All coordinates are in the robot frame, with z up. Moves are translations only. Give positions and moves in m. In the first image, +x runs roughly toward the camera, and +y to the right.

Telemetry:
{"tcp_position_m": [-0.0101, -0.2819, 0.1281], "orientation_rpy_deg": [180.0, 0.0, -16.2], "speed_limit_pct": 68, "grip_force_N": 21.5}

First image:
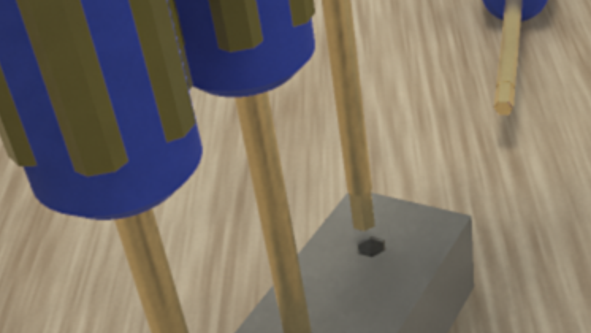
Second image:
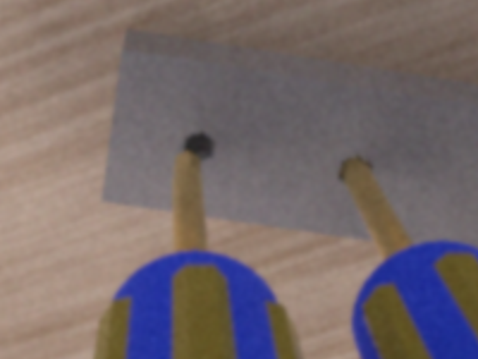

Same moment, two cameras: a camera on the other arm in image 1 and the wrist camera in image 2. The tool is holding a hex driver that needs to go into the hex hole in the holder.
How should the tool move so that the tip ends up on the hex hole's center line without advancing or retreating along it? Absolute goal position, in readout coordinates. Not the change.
[-0.0073, -0.2807, 0.1281]
